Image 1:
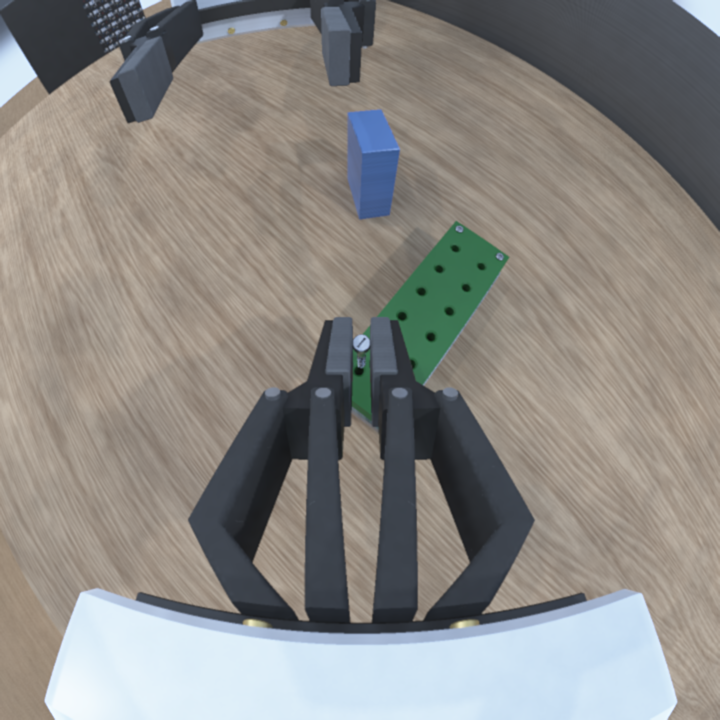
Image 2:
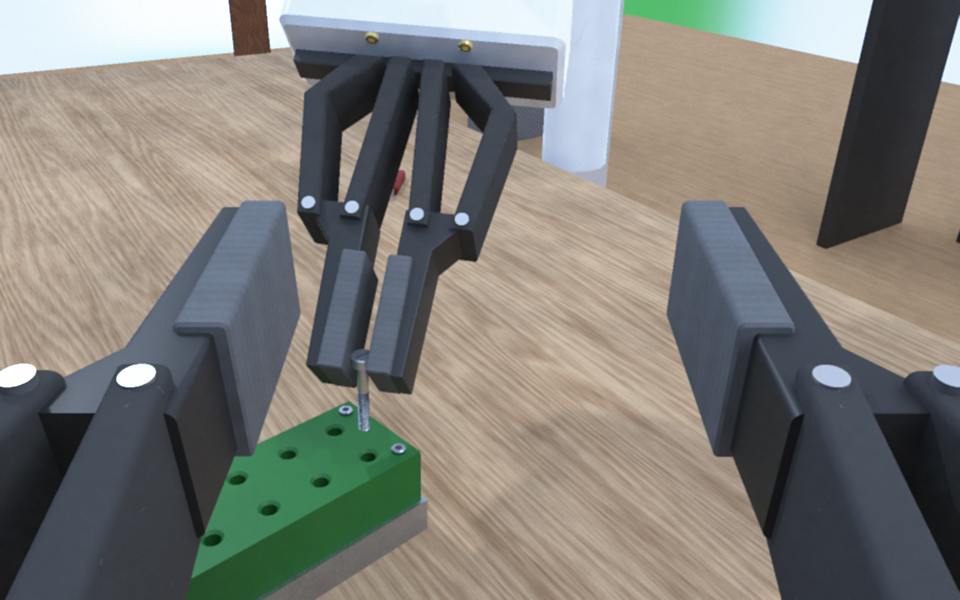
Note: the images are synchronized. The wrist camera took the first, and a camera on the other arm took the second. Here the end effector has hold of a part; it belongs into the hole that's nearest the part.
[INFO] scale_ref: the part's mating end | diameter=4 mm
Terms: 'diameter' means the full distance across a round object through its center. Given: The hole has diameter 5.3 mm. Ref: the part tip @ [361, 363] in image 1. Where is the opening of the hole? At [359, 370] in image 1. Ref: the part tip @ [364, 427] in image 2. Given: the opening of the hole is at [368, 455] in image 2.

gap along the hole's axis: 12.0 mm
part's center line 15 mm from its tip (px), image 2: [363, 391]
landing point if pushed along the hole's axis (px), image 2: [365, 455]
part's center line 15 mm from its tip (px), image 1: [361, 354]
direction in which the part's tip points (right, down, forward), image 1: [0.00, 0.30, 0.95]
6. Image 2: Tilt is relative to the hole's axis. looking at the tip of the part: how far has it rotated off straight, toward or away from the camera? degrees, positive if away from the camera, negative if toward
+2°
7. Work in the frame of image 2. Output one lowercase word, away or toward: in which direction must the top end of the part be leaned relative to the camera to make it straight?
away
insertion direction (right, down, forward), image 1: [-0.03, 0.27, 0.96]
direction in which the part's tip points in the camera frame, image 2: [-0.05, 0.87, 0.50]
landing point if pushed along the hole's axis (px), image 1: [360, 369]
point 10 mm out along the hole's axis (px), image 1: [359, 365]
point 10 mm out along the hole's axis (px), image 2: [367, 432]
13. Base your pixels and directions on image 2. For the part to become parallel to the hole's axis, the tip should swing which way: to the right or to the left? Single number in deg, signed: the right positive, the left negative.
1
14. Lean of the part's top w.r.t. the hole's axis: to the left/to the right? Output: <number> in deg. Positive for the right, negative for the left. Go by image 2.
1
